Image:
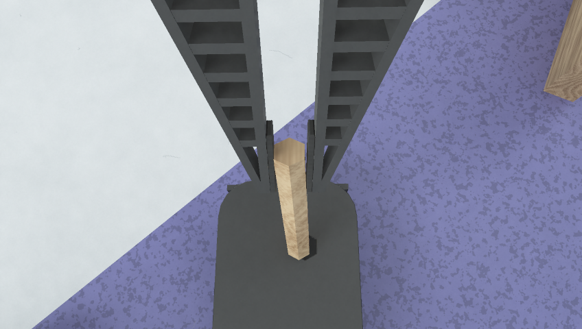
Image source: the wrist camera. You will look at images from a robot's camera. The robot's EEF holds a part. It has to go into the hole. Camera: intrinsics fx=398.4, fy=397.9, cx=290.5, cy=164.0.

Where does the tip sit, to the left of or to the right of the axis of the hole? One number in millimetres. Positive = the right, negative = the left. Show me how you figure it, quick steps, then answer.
Tip at (298, 248), hole at (304, 246)
Gap along the axis ≈ 1.8 mm
Pushed straight in, it lands at (298, 249)
Its miss has a component of 6.1 px to the left
Scale that way ≈ 2.07 px/mm
Offset = 6.1 / 2.07 = 2.9 mm
=> -2.9
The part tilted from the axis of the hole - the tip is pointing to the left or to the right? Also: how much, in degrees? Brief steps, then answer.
Tip at (298, 248)
50 mm back along its center line: (293, 195)
If it were straight, that would be at (298, 234)
The difference has a component of 4.6 px to the left
At about 2.72 px/mm, that's 4.6 / 2.72 = 1.7 mm
Its top leans asin(1.7 / 50) = 2° that way, so its tip points to the right
=> right, 2°
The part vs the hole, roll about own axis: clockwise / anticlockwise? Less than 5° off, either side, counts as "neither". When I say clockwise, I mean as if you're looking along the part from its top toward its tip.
neither
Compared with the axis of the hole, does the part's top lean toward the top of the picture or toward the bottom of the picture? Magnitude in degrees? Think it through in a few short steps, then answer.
Tip at (298, 248)
50 mm back along its center line: (293, 195)
If it were straight, that would be at (298, 234)
The difference has a component of 40.5 px toward the top of the picture
At about 2.7 px/mm, that's 40.5 / 2.7 = 15.0 mm
Its top leans asin(15.0 / 50) = 17° that way, so its tip points toward the bottom of the picture
=> up, 17°
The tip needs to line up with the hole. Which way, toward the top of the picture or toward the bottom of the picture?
up
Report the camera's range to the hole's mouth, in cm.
19.7 cm
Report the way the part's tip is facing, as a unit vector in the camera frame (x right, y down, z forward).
[0.06, 0.57, 0.82]
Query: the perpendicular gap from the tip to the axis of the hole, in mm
3.2 mm
